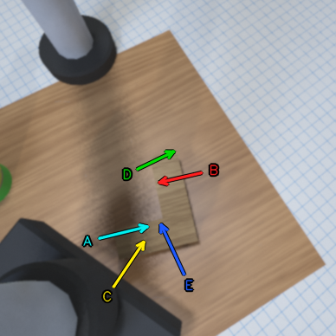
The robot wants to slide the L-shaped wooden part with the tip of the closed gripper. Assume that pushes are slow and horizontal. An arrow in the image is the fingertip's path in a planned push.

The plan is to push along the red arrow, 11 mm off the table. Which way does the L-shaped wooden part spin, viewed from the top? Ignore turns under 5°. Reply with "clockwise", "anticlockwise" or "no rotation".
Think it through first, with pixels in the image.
The push goes from (201, 172) to (159, 182).
In the image, it goes mostly left.
The center of mass is at (163, 212).
The push's line passes above the center of mass.
Pushing left, above the center of mass, turns it counterclockwise.
Answer: anticlockwise
